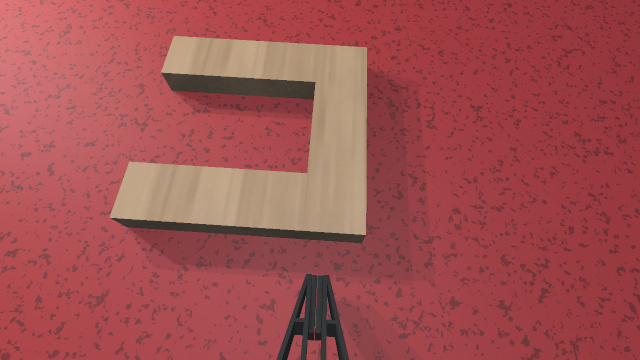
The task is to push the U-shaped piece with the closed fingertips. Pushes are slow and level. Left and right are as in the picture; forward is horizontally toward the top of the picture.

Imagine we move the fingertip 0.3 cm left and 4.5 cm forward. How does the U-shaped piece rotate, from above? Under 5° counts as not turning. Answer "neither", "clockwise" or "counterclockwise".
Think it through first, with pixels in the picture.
The push goes from (317, 279) to (311, 177).
In the picture, it goes mostly up.
The center of mass is at (273, 130).
The push's line passes right of the center of mass.
Pushing up, right of the center of mass, turns it counterclockwise.
Answer: counterclockwise
